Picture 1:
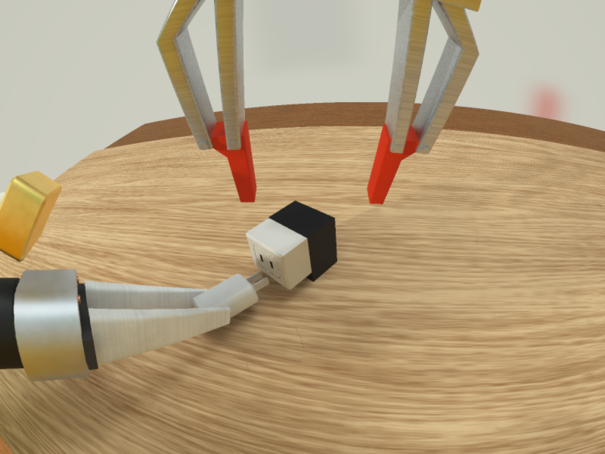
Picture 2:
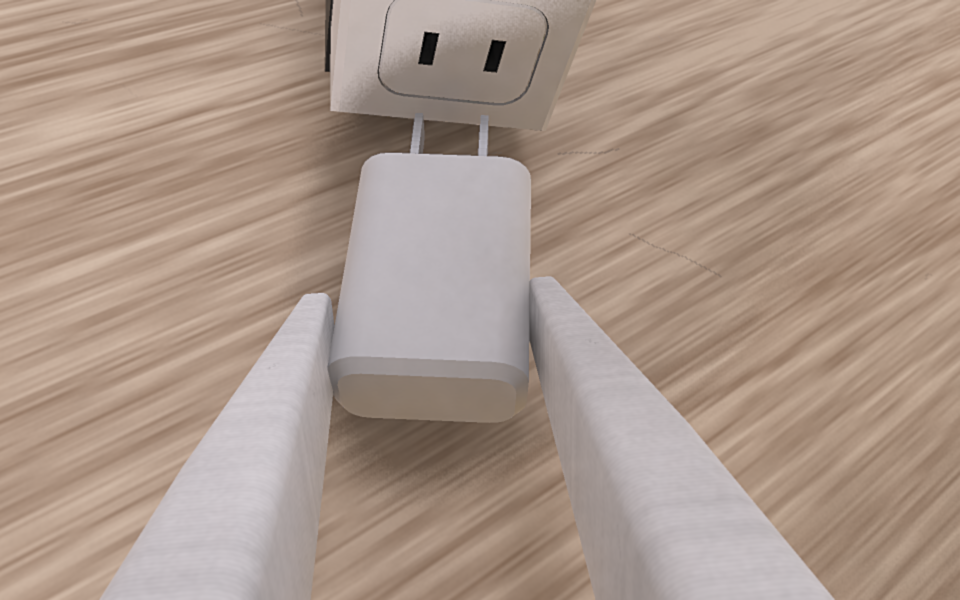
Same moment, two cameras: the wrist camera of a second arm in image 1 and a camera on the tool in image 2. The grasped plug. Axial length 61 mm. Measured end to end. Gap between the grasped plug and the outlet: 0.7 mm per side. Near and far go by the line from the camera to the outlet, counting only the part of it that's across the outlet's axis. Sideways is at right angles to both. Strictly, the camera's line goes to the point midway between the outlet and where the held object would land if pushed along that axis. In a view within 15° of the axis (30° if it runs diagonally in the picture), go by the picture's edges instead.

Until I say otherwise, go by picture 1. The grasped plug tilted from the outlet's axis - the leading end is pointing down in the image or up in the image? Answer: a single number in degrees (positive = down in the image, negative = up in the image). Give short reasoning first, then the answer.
Leading end at (264, 276)
30 mm back along its center line: (233, 295)
If it were straight, that would be at (236, 298)
The difference has a component of 3.9 px up in the image
At about 1.27 px/mm, that's 3.9 / 1.27 = 3.1 mm
Its tail end leans asin(3.1 / 30) = 6° that way, so its leading end points down in the image
So: 6
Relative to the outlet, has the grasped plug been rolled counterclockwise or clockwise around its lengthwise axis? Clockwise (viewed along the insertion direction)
Counterclockwise
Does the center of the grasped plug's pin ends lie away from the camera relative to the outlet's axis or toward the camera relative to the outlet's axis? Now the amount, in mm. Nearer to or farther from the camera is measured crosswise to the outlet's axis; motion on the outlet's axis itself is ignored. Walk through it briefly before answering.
Picture 1: leading end at (264, 276), outlet at (266, 261)
Picture 2: leading end at (452, 124), outlet at (461, 52)
Let g be the gap along the axis, d the offset away from picture 1's camera, and s the offset downward in picture 1
s ≈ 9.2 mm
In picture 1 it looks 8.7 mm out along the axis: 0.93 g + 0.38 d - 0.01 s = 8.7
In picture 2 it looks -3.6 mm across the axis (right is positive): -0.87 d + 0.5 s = -3.6
Solving: g = 5.6 mm, d = 9.4 mm
So: Away, 9.4 mm
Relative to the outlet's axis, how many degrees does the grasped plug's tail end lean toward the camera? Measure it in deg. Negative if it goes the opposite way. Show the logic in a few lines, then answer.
If it were straight, the grasped plug would be seen about 70° from end-on
It's seen about 75° from end-on
Its tail end leans 75 - 70 = 5° away from the camera, so its leading end points toward the camera
So: -5
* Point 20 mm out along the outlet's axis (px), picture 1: (247, 275)
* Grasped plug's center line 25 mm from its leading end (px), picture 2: (443, 221)
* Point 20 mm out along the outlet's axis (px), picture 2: (471, 129)
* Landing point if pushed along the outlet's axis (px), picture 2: (450, 104)
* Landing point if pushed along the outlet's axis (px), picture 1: (269, 273)
